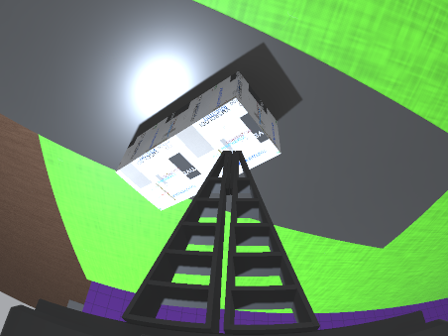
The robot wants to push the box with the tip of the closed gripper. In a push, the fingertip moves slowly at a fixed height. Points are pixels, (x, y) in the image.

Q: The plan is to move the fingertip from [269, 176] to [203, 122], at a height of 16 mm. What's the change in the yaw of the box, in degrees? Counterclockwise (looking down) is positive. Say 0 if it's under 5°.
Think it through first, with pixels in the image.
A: In the image, it goes mostly left.
The center of mass is at [195, 147]. Projected to the push's height, it's at [196, 143].
The push's line passes above the center of mass.
Pushing left, above the center of mass, turns it counterclockwise.
Answer: 34
